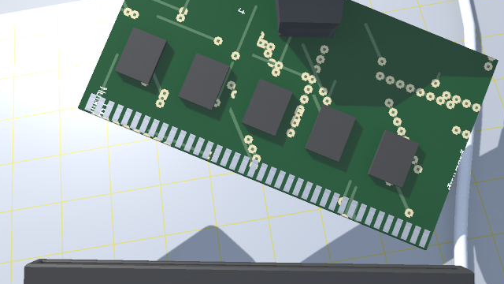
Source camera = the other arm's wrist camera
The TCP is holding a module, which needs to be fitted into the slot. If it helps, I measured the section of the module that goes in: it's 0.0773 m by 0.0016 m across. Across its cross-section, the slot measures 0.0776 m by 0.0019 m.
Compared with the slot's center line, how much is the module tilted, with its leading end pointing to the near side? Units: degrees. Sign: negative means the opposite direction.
1
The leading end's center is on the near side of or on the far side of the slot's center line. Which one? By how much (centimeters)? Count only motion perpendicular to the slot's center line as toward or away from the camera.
Far side, 0.90 cm
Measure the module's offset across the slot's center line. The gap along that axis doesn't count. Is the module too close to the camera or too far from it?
Too far
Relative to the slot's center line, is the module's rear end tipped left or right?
Right
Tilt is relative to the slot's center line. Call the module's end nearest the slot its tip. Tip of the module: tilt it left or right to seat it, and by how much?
Right by 21°
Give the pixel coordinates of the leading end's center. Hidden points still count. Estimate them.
[251, 179]
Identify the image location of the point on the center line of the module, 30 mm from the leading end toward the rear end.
[305, 47]
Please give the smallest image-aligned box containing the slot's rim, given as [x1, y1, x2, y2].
[45, 260, 453, 268]
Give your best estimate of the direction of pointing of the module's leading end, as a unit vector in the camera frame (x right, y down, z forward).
[-0.38, 0.92, -0.06]
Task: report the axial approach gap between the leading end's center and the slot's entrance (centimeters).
1.55 cm
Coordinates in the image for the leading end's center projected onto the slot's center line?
[252, 180]
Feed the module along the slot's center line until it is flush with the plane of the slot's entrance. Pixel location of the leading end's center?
[250, 255]
